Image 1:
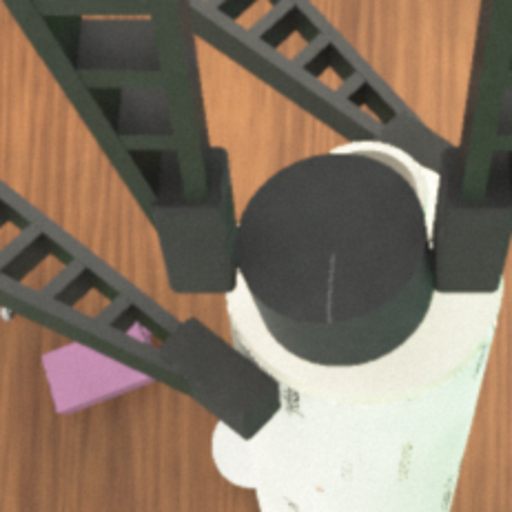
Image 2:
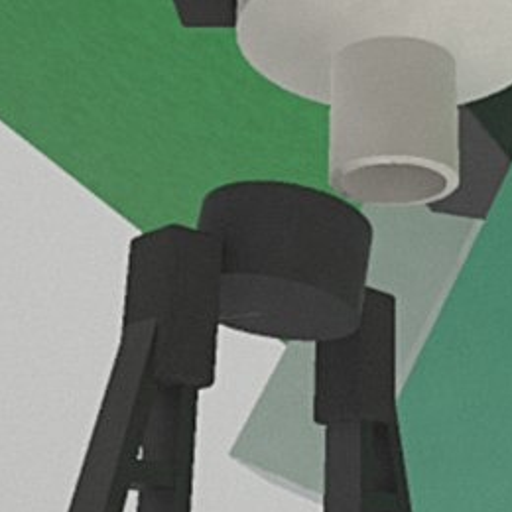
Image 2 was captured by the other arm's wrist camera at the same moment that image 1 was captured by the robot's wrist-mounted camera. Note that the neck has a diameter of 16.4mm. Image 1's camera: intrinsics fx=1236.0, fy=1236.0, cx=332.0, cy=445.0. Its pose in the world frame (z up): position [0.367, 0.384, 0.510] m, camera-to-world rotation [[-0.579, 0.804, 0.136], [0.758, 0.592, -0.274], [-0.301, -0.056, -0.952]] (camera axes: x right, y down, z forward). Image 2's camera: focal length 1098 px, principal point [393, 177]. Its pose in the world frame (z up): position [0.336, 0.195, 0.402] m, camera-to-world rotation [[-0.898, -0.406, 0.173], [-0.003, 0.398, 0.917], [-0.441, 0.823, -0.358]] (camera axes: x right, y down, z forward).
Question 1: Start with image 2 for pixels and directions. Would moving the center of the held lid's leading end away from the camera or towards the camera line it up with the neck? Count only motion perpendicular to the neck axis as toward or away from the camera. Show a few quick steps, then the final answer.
Image 2: leading end at [287, 219], neck at [393, 183]
Image 1: leading end at [345, 286], neck at [367, 191]
Let g be the gap along the axis, d the offset away from image 2's camera, and s the offset to the right in image 2
s ≈ -13.5 mm
In image 2 it looks 4.7 mm out along the axis: 0.93 g + 0.38 d + 0.02 s = 4.7
In image 1 it looks -11.9 mm out along the axis: 0.57 g - 0.54 d + 0.62 s = -11.9
Solving: g = 1.9 mm, d = 8.5 mm
So: Towards
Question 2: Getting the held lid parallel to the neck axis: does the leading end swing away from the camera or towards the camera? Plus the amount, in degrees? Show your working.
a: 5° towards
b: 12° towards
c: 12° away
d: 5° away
Leading end at [287, 219]
10 mm back along its center line: [274, 290]
If it were straight, that would be at [285, 293]
The difference has a component of 1.8 px towards the camera
At about 2.25 px/mm, that's 1.8 / 2.25 = 0.8 mm
Its tail end leans asin(0.8 / 10) = 5° that way, so its leading end points away from the camera
So: a
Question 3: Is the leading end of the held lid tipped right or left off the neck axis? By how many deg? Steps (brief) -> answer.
Leading end at [287, 219]
10 mm back along its center line: [274, 290]
If it were straight, that would be at [285, 293]
The difference has a component of 10.5 px left
At about 7.86 px/mm, that's 10.5 / 7.86 = 1.3 mm
Its tail end leans asin(1.3 / 10) = 7° that way, so its leading end points right
So: Right, 7°
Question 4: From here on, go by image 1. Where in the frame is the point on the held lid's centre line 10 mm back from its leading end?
[333, 246]
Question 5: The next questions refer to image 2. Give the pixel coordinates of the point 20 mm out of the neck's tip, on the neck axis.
[393, 340]
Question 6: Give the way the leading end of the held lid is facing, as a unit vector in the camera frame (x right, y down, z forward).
[0.13, -0.88, 0.46]
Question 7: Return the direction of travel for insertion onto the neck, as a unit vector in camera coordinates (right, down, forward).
[0.00, -0.92, 0.38]
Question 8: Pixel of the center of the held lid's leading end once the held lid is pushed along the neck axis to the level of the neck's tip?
[288, 206]
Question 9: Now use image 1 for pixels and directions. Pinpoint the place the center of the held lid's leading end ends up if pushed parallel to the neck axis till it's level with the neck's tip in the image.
[345, 293]
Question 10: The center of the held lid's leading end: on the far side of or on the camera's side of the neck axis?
Camera's side
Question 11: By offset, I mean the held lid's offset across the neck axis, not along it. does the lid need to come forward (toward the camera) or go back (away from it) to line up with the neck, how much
back, 15.8 mm
